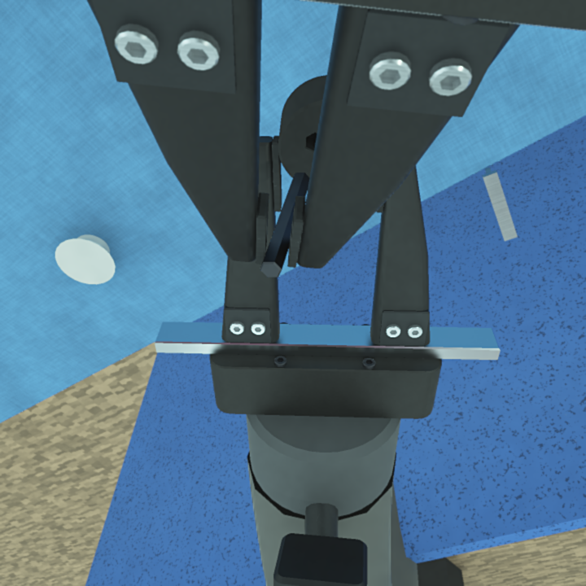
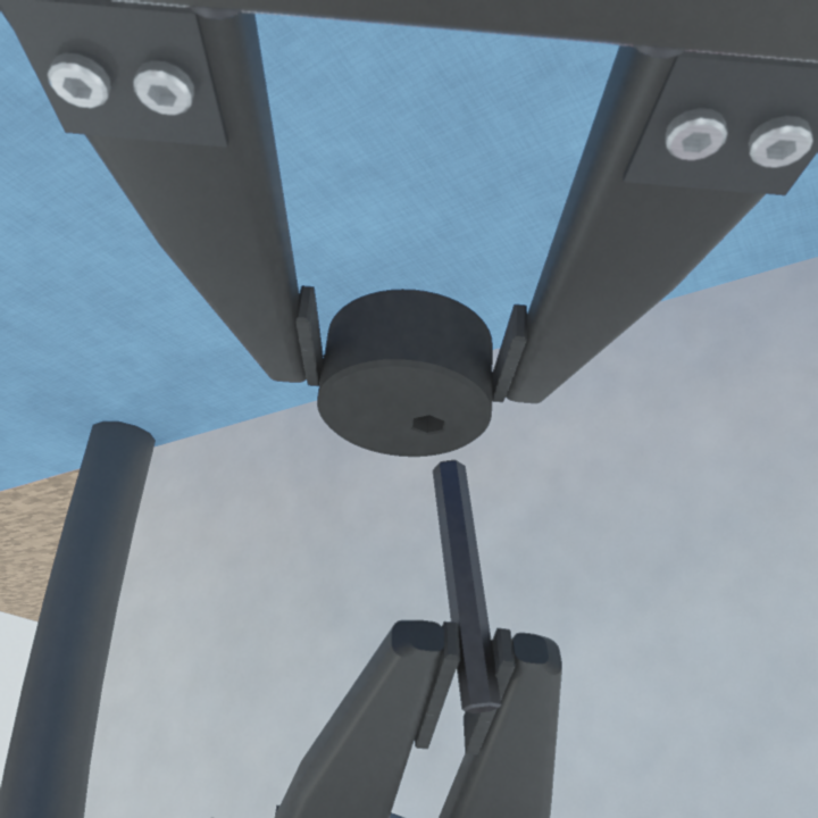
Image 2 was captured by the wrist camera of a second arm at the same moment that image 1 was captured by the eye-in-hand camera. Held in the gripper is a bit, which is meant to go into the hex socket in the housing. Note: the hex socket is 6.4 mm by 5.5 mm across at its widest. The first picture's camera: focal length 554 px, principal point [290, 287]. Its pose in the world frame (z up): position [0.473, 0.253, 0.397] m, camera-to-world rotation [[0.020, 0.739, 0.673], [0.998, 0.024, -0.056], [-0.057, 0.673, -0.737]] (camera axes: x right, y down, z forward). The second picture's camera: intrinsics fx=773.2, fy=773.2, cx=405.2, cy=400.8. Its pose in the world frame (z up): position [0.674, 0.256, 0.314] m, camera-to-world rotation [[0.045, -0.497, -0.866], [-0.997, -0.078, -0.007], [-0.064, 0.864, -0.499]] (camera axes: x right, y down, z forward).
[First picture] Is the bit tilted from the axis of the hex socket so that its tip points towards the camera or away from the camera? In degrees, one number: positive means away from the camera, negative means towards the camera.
0

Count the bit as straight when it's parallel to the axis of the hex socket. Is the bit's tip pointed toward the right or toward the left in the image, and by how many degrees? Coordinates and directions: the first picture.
Toward the right, 9°

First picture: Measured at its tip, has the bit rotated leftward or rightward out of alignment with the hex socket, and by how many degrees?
Rightward, 9°

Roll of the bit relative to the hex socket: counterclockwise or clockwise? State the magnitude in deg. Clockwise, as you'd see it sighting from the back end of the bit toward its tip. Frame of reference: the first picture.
20 degrees clockwise

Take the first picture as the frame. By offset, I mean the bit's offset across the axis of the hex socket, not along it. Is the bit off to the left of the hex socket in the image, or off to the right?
It's off to the left.

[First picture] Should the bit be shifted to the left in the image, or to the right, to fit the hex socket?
It should be shifted to the right.

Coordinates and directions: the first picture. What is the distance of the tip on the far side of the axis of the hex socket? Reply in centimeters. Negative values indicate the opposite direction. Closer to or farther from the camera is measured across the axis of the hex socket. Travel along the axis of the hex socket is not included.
0.54

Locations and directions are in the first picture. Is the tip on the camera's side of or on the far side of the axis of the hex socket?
Far side
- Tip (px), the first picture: [301, 179]
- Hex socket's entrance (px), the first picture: [315, 142]
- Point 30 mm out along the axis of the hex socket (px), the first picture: [313, 205]
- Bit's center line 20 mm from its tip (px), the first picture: [286, 222]
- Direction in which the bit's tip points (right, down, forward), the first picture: [0.21, -0.70, 0.68]
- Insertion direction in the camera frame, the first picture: [0.05, -0.72, 0.70]
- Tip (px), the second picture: [448, 466]
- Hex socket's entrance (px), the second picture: [428, 425]
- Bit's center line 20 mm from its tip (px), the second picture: [464, 581]
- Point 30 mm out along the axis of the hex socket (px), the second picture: [417, 585]
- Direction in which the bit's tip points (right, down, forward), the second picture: [-0.09, -0.84, 0.54]
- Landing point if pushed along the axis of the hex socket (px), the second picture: [451, 411]
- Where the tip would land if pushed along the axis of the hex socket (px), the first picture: [302, 158]
